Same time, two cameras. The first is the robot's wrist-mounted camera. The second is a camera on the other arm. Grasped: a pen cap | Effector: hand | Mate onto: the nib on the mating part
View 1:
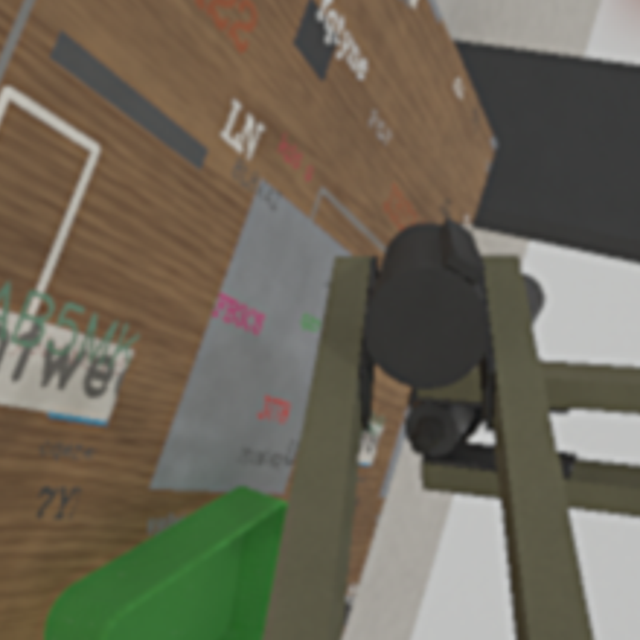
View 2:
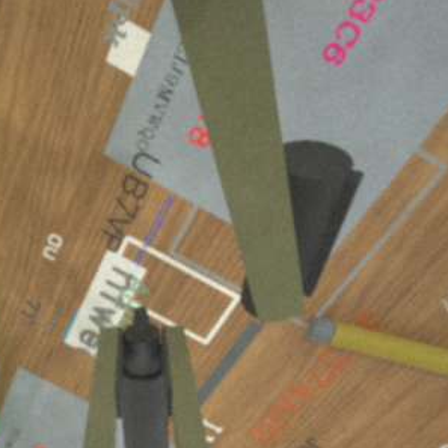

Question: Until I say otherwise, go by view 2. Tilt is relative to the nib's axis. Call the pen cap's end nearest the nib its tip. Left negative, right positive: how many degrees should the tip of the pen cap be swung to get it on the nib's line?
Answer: 3°
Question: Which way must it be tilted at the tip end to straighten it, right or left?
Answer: right
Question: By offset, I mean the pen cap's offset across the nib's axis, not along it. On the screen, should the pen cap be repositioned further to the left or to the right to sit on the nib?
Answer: It should be repositioned further to the left.
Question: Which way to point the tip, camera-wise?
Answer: Toward the camera.
